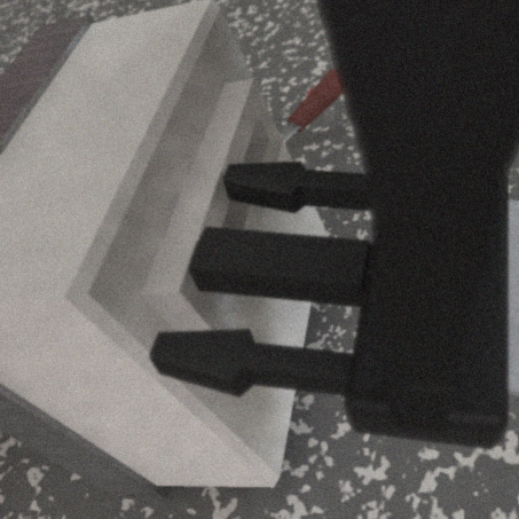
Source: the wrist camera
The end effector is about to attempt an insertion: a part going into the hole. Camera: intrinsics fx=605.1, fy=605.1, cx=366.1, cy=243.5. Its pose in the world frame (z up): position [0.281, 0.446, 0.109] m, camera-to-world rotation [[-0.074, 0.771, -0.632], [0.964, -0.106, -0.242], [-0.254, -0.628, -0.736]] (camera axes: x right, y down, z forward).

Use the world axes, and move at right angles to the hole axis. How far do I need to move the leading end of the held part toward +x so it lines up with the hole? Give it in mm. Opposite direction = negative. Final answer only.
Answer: -17
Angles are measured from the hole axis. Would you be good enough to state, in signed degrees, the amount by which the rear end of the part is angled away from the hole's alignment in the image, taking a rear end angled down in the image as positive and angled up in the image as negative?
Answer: +11°
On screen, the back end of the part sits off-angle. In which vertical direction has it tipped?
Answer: Down
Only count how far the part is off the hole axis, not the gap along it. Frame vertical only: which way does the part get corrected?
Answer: Toward the top
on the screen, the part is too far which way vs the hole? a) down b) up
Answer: a
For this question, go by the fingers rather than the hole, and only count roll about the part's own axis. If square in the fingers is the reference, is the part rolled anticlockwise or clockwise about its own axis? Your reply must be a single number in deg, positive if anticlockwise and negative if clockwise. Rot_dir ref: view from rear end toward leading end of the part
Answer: 30
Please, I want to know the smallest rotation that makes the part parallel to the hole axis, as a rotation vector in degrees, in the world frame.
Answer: [12, 0, 3]
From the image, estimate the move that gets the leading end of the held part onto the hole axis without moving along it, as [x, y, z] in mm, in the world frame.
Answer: [-16.8, 0.3, -7.1]
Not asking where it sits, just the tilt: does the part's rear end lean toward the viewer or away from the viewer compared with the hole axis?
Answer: away
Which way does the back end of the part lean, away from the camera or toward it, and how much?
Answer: Away from the camera, 7 degrees.
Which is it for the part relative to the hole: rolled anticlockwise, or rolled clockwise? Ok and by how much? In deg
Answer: 0°
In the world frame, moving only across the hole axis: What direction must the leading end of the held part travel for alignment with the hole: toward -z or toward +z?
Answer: -z
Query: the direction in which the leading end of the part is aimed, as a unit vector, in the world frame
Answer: [-0.07, -0.97, 0.21]
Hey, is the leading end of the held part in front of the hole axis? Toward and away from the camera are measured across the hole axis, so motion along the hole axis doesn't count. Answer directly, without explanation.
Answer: yes
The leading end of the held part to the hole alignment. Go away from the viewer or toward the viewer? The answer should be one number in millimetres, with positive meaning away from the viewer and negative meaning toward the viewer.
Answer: 17
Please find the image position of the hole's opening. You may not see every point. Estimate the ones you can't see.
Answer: (241, 200)
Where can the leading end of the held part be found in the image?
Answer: (198, 258)
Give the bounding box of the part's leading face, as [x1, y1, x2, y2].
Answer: [147, 161, 236, 376]
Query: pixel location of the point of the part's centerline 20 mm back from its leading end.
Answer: (355, 272)
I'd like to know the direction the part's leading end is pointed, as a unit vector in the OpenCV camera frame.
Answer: [-0.99, -0.08, 0.13]
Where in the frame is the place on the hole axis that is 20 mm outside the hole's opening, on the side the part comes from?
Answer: (367, 185)
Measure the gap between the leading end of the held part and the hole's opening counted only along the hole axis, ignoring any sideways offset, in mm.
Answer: 1
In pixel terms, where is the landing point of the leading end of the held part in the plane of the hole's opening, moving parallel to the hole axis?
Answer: (189, 259)
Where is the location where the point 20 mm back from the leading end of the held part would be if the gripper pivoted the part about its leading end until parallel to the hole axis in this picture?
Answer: (350, 243)
